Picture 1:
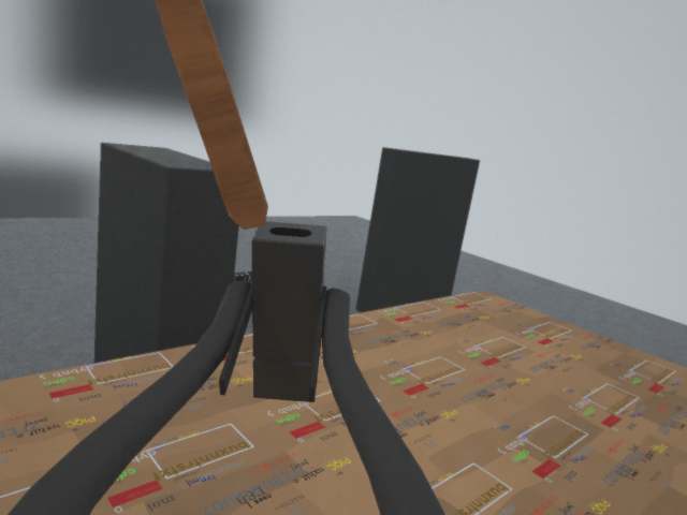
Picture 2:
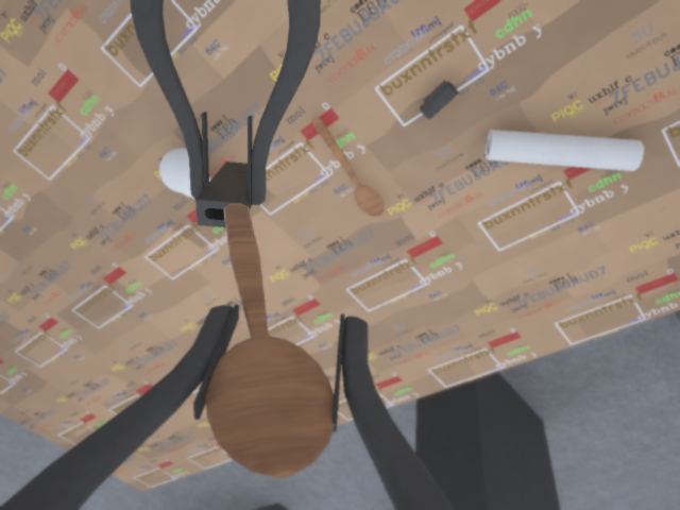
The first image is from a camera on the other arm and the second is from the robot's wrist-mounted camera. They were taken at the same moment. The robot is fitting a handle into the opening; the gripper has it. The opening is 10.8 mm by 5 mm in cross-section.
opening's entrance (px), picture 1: (290, 232)
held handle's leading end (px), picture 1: (253, 226)
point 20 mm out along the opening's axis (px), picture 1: (292, 155)
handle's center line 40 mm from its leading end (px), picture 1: (195, 52)
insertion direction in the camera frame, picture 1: [-0.07, 0.89, 0.45]
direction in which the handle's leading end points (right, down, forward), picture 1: [0.23, 0.88, 0.43]
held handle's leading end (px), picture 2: (235, 206)
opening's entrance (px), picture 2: (217, 214)
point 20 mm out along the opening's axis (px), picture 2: (203, 235)
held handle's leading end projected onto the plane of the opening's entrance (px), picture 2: (237, 202)
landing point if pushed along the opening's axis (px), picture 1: (253, 239)
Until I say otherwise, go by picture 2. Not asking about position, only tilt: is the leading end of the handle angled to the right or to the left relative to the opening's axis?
left
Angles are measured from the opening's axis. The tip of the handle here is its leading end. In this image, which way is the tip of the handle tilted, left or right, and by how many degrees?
Left, 17 degrees
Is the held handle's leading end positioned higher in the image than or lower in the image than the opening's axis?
higher
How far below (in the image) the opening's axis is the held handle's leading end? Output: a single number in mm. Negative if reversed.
-5.2
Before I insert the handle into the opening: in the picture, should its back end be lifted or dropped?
Lifted
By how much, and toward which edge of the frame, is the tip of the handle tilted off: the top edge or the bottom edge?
2° toward the top edge
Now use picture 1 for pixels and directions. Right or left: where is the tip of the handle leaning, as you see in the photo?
right
